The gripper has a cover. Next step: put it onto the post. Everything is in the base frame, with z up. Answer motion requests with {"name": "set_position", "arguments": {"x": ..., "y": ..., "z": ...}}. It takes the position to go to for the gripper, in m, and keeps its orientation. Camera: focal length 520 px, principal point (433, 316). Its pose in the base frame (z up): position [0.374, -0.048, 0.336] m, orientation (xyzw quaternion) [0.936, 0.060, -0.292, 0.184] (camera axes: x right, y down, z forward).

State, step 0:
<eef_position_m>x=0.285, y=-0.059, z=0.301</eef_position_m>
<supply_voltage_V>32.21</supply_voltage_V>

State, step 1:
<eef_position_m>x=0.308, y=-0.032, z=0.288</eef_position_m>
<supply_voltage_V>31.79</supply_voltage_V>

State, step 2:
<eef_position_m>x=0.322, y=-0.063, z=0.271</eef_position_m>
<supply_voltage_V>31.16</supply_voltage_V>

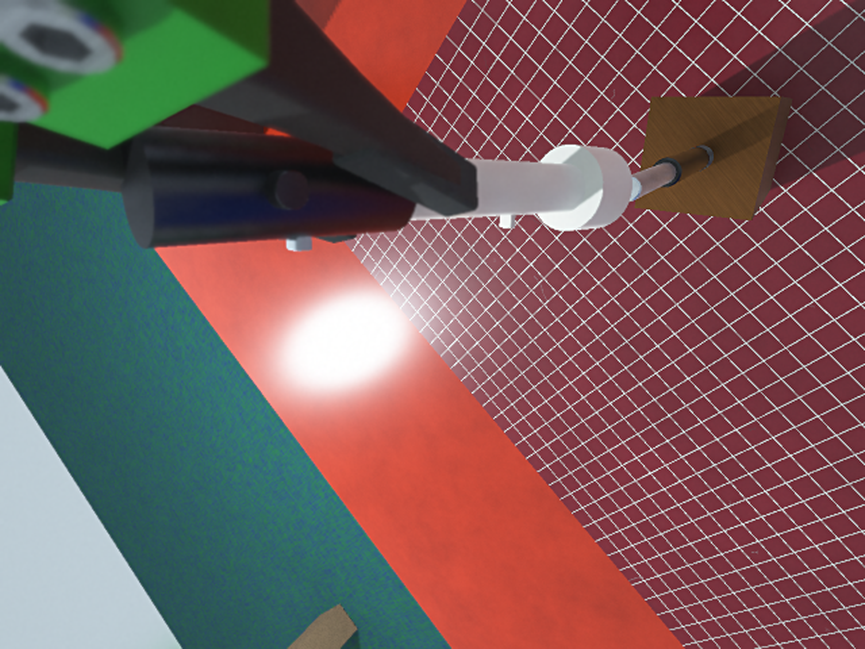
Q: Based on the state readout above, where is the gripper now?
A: x=0.322, y=-0.063, z=0.271
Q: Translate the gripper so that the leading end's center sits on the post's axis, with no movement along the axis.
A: {"name": "set_position", "arguments": {"x": 0.323, "y": -0.066, "z": 0.271}}
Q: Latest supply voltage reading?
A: 31.16 V
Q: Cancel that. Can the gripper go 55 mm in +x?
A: {"name": "set_position", "arguments": {"x": 0.377, "y": -0.063, "z": 0.271}}
